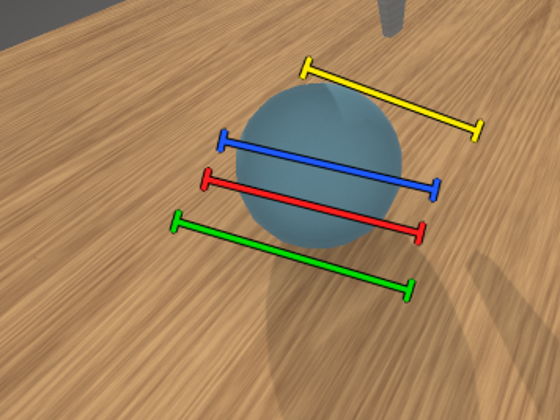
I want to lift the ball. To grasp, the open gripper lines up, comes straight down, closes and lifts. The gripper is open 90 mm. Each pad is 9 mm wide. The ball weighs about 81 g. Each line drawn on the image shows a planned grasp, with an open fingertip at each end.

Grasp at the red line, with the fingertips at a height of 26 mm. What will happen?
It's held firmly, and lifts cleanly.
